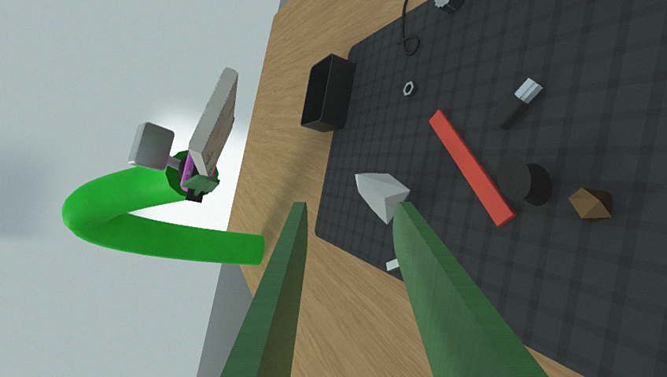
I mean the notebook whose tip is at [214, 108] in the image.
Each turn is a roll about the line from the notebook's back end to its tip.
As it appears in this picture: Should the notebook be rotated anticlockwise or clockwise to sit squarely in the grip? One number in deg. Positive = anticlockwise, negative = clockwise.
+10
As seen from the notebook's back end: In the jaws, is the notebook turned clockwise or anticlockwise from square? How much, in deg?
10 degrees anticlockwise
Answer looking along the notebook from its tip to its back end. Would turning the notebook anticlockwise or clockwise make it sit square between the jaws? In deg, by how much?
10 degrees anticlockwise
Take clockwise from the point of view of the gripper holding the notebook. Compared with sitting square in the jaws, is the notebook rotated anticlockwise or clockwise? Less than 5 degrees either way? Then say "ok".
anticlockwise
